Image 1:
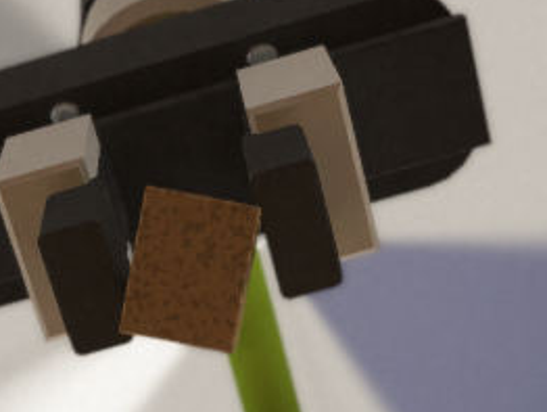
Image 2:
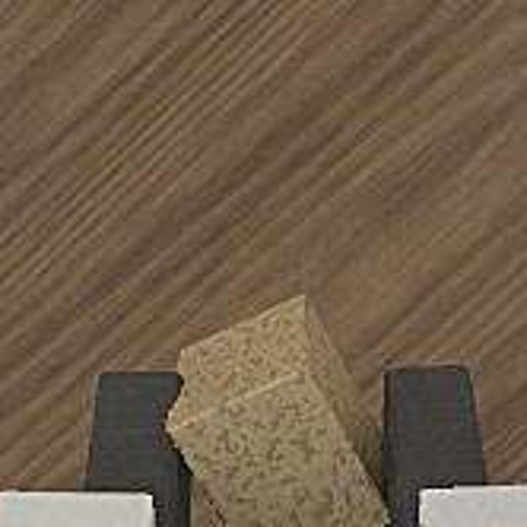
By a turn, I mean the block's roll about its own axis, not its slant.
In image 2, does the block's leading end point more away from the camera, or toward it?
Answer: Away
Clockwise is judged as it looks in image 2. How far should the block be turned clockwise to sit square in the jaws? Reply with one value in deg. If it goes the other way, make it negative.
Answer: 26
